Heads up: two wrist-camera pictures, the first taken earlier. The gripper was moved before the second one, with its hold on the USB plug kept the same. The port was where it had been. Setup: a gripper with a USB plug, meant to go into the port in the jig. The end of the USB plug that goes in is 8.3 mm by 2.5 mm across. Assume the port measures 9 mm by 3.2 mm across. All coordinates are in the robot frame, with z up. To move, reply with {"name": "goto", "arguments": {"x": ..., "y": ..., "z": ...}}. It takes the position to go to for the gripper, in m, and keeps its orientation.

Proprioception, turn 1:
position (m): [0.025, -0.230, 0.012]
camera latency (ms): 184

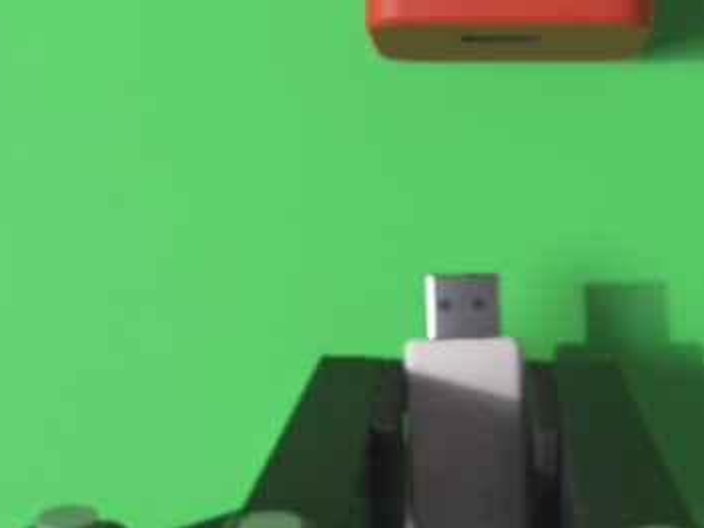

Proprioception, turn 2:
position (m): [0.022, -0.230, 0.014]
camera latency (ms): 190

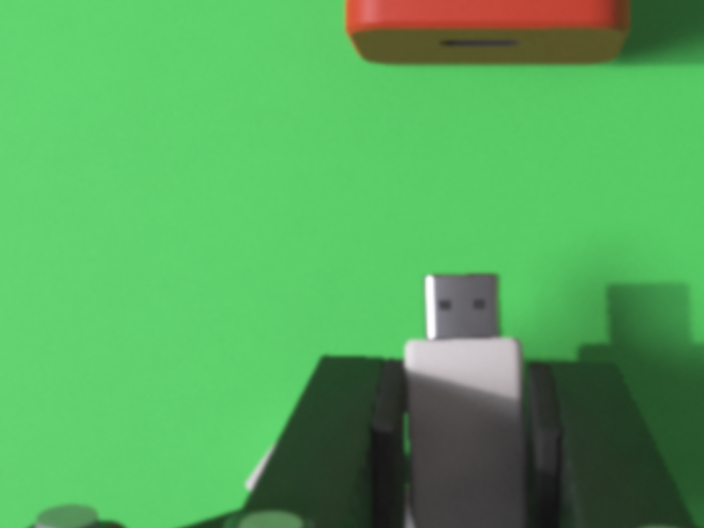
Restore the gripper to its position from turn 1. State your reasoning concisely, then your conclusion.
Now at [0.022, -0.230, 0.014]
Move by [0.003, 0.000, -0.002]
x: 0.022 + 0.003 = 0.025
y: -0.230 + 0.000 = -0.230
z: 0.014 - 0.002 = 0.012
Final answer: {"name": "goto", "arguments": {"x": 0.025, "y": -0.230, "z": 0.012}}
